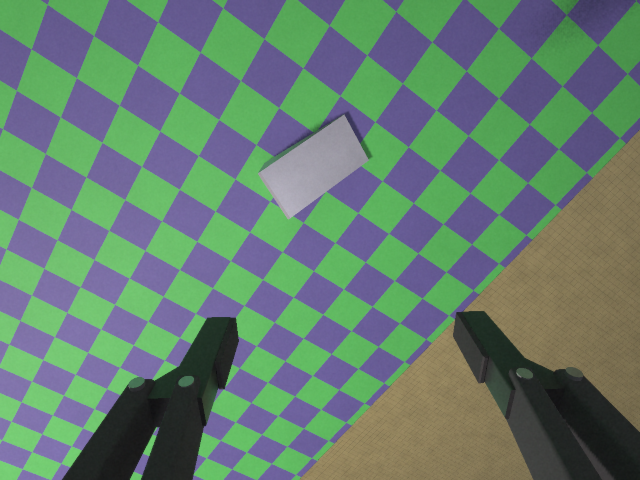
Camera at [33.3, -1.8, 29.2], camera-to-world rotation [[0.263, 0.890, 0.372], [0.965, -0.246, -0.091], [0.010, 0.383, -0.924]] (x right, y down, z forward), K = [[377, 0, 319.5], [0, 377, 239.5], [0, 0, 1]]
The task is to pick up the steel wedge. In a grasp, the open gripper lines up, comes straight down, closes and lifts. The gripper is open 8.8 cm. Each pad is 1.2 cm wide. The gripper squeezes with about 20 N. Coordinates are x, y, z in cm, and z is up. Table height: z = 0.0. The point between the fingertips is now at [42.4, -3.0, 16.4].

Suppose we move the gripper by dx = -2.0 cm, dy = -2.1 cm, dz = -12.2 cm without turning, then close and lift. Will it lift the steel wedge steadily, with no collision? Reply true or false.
false
